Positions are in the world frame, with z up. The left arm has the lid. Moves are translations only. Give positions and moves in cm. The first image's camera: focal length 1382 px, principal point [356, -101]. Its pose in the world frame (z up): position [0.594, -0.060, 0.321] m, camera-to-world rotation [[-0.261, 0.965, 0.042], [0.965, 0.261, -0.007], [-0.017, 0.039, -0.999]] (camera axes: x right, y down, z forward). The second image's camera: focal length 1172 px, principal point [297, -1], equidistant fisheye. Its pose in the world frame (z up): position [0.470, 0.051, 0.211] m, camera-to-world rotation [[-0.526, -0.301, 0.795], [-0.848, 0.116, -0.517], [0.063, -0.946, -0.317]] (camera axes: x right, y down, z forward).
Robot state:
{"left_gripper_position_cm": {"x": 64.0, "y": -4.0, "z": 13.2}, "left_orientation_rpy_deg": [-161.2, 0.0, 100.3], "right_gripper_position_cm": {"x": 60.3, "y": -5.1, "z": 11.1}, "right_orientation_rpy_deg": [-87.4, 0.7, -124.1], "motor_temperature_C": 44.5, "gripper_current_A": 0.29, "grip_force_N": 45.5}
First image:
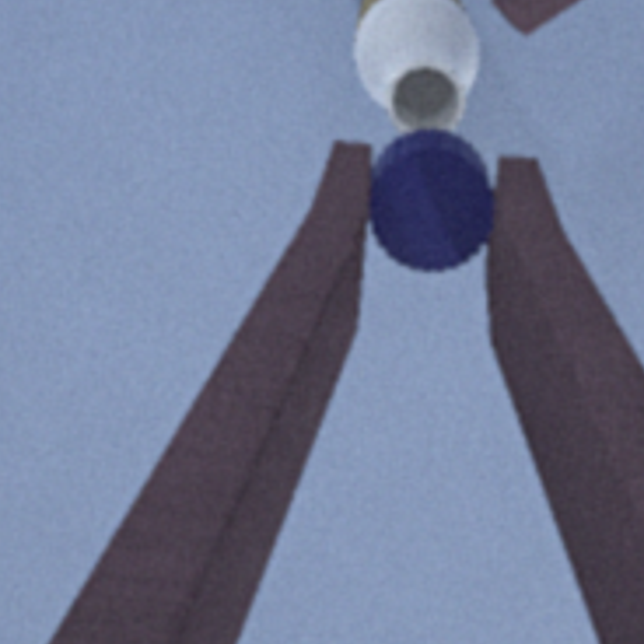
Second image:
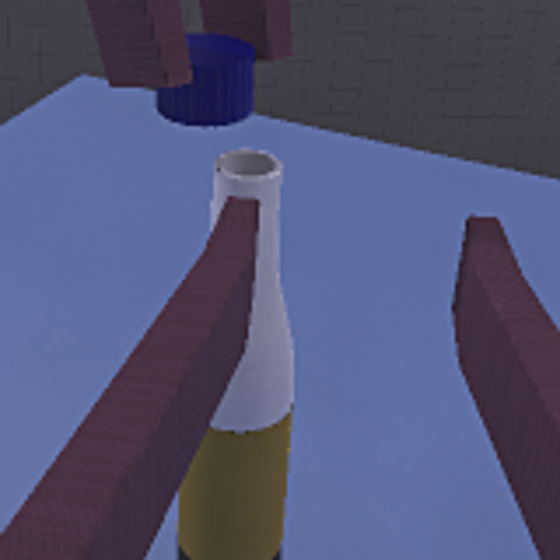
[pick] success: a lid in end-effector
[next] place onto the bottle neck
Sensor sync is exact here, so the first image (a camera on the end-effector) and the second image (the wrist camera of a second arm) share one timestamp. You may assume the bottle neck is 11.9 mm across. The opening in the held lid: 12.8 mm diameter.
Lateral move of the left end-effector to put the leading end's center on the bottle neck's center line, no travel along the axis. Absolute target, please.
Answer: {"x": 62.9, "y": -4.3, "z": 13.2}

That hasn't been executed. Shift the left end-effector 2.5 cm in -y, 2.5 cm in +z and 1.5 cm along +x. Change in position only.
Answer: {"x": 1.5, "y": -2.5, "z": 2.5}
